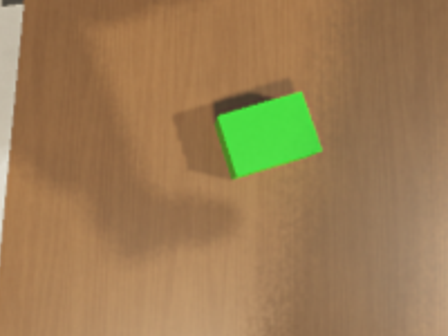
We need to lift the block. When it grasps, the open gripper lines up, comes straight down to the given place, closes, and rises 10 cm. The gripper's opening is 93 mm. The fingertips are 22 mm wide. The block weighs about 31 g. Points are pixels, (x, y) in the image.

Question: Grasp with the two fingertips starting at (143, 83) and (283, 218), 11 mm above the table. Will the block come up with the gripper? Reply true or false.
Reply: false
